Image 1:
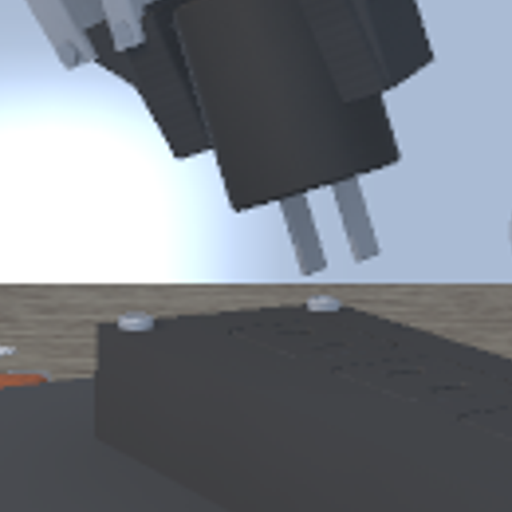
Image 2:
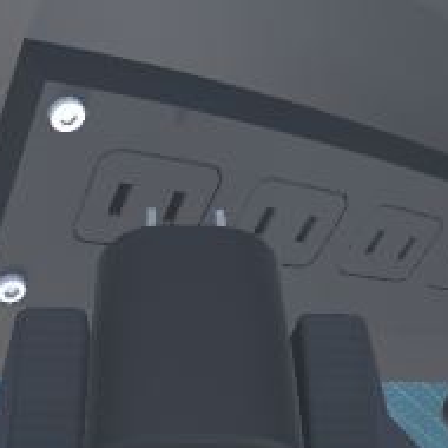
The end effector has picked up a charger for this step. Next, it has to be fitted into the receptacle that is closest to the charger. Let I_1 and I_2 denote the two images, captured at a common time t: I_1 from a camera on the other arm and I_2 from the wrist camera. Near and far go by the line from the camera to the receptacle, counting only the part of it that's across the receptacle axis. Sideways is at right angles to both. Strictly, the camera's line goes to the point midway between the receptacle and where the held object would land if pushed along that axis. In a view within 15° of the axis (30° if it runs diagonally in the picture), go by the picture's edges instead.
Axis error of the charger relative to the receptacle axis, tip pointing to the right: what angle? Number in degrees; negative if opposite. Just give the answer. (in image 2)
19.5

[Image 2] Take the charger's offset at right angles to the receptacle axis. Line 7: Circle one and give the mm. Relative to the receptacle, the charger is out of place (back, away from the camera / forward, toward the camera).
Forward, toward the camera, 3 mm

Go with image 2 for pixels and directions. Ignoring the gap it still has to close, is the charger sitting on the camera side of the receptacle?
Yes

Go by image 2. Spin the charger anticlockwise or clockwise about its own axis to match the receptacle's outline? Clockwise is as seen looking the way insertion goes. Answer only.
Clockwise

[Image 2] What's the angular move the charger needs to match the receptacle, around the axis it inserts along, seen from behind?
21.8 degrees clockwise
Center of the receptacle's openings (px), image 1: [312, 337]
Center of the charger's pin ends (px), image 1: [341, 265]
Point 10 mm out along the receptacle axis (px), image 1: [313, 284]
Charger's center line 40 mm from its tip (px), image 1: [278, 59]
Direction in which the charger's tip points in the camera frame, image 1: [0.30, 0.95, -0.05]
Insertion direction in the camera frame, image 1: [-0.03, 1.00, 0.05]
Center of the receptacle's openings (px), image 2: [148, 203]
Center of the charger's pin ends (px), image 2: [184, 220]
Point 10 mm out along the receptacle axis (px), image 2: [164, 232]
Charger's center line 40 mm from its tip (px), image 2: [191, 401]
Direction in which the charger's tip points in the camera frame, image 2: [0.01, -0.83, 0.55]
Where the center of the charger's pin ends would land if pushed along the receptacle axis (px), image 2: [161, 182]
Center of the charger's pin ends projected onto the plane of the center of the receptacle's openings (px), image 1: [339, 336]
